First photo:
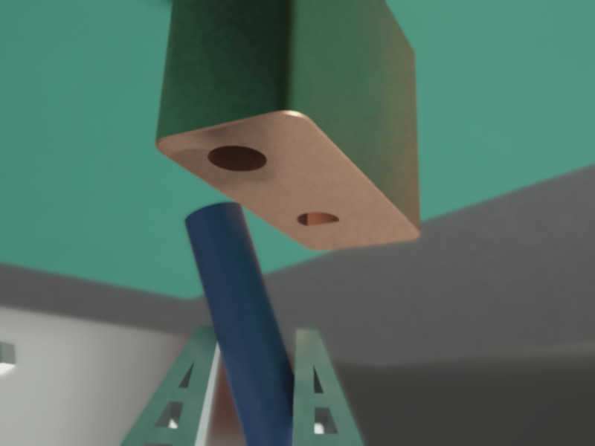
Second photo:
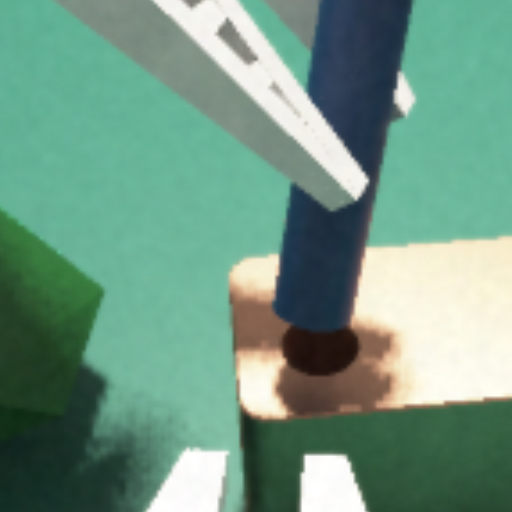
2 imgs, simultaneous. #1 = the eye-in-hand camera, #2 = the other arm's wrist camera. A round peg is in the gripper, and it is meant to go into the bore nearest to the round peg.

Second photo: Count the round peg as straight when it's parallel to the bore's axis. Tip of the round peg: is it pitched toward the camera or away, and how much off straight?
Toward, 18°

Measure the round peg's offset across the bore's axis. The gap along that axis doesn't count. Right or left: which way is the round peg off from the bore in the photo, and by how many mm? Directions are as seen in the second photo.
Left, 0.9 mm

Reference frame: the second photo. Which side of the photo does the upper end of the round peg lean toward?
The right.

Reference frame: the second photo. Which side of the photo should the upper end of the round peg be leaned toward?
The left.

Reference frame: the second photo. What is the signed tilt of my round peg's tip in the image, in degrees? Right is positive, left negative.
-9°

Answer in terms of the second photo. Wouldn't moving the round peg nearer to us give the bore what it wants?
No

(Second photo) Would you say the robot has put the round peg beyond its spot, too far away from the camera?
No
